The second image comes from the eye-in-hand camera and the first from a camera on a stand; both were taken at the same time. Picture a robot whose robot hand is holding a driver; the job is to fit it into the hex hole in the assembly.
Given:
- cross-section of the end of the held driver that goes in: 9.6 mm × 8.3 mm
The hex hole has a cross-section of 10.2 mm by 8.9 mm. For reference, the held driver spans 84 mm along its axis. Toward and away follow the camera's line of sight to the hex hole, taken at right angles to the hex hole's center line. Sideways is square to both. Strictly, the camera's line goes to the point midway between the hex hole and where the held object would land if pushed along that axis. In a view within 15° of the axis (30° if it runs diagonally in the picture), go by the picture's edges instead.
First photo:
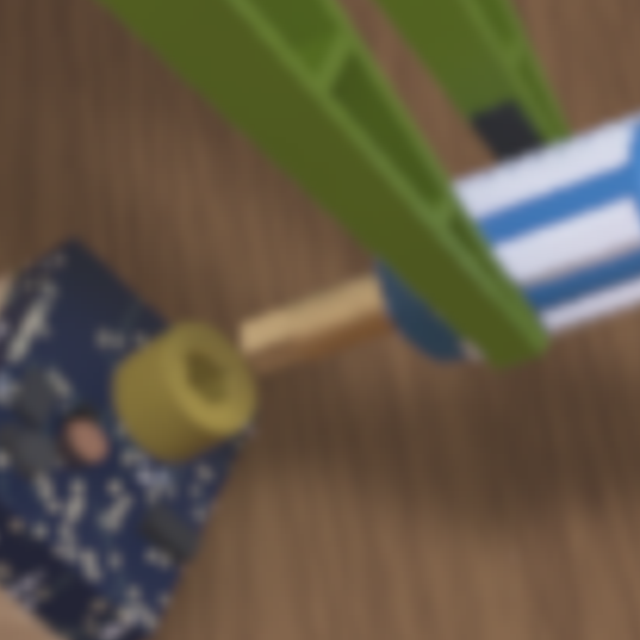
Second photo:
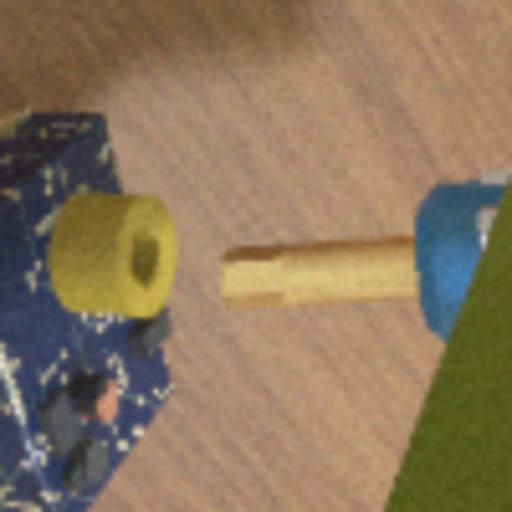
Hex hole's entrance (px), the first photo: (208, 377)
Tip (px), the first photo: (255, 348)
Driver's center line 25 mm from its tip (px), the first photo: (380, 303)
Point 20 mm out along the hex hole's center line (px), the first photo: (289, 325)
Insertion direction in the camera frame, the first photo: [-0.65, 0.35, 0.67]
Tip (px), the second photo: (226, 279)
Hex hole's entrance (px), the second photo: (147, 256)
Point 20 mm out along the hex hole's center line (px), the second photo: (259, 261)
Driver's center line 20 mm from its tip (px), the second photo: (351, 270)
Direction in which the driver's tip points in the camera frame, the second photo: [-1.00, 0.07, 0.03]
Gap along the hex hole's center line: 14.1 mm
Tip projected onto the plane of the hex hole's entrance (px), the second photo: (148, 274)
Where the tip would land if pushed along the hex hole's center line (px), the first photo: (199, 384)
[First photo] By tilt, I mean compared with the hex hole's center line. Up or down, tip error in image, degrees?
Up 10.8°
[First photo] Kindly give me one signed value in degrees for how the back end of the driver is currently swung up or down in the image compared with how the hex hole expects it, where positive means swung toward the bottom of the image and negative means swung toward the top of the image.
+10.8°
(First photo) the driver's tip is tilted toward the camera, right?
yes
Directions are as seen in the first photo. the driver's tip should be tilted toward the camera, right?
no
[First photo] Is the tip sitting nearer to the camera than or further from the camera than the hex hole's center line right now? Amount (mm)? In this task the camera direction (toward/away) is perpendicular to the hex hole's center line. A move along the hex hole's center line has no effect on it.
3.0 mm nearer
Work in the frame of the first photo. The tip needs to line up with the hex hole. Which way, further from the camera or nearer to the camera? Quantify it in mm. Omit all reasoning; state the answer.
3.0 mm further
